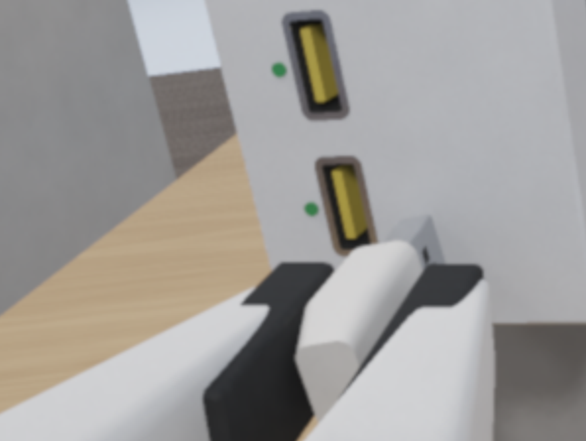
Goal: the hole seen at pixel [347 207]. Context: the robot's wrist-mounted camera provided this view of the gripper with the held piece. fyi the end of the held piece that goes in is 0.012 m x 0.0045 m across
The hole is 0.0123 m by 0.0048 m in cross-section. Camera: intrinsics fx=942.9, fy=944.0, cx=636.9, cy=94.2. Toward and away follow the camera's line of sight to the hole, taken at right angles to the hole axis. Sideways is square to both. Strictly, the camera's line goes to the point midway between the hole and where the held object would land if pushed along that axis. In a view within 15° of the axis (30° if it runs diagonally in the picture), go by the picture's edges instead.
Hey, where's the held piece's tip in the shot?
[427, 257]
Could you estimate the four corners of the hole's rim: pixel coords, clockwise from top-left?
[321, 164], [354, 162], [372, 248], [340, 249]
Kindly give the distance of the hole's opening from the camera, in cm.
13.2 cm
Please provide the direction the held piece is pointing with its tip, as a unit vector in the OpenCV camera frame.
[0.08, -0.27, 0.96]
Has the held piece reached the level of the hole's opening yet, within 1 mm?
Yes
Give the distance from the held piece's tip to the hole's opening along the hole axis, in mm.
0.5
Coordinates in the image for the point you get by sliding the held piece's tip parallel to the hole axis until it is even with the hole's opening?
[429, 256]
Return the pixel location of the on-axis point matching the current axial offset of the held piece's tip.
[345, 208]
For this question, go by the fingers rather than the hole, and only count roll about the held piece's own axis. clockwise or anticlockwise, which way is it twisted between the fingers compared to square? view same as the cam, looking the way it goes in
anticlockwise
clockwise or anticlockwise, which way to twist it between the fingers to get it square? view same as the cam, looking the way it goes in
clockwise
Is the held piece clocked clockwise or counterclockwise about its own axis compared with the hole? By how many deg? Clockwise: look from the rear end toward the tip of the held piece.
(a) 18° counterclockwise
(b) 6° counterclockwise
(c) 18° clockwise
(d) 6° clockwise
b
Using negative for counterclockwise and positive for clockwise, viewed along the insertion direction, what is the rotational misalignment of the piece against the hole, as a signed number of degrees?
-6°
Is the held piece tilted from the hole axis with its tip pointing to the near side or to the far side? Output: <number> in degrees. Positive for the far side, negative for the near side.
6
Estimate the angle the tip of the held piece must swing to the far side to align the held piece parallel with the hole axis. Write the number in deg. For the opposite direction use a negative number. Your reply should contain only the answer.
-6
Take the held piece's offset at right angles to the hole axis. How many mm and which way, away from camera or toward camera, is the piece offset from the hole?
3.9 mm toward the camera.
